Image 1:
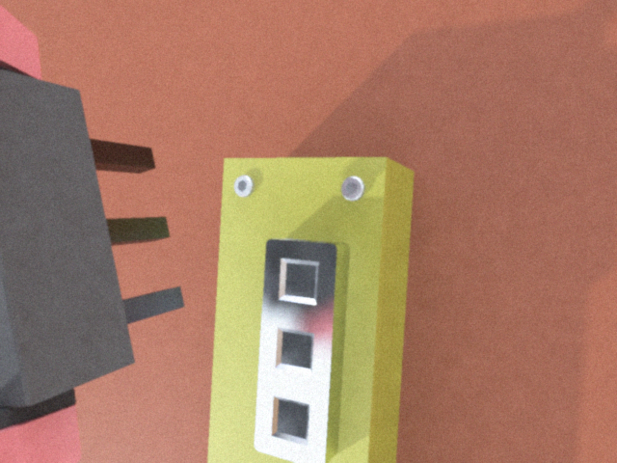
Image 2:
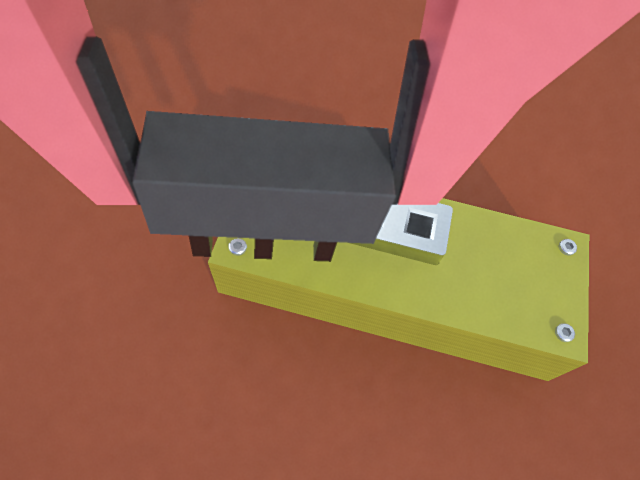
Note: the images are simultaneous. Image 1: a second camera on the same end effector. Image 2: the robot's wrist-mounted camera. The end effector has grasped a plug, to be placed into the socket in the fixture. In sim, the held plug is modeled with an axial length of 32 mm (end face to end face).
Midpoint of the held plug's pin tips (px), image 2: (263, 251)
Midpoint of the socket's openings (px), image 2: (371, 210)
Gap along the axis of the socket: 10.2 mm
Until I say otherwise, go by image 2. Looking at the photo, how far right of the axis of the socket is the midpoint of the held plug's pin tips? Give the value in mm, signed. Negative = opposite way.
-22.4
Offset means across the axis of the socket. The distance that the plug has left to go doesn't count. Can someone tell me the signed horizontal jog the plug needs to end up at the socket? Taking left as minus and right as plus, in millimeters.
+22.4 mm
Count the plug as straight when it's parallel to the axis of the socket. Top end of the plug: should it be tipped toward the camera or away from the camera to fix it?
toward
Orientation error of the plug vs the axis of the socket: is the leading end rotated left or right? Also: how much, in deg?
Left, 4°
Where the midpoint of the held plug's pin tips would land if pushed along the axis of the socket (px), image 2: (265, 271)
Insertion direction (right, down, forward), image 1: [0.43, 0.01, 0.90]
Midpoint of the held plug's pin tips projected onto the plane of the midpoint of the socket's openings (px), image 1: (198, 230)
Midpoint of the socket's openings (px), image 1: (294, 351)
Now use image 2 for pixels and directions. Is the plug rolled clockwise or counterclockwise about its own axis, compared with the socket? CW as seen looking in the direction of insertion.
Counterclockwise
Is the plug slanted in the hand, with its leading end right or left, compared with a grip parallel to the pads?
Left
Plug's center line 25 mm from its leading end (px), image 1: (19, 238)
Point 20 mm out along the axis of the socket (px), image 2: (386, 160)
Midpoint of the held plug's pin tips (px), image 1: (160, 229)
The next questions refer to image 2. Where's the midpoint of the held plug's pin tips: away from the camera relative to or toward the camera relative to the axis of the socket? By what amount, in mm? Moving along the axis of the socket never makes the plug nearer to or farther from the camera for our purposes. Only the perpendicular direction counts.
Toward, 18.9 mm
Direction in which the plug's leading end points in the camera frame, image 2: [-0.13, 0.47, 0.87]
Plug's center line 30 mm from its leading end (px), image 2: (269, 161)
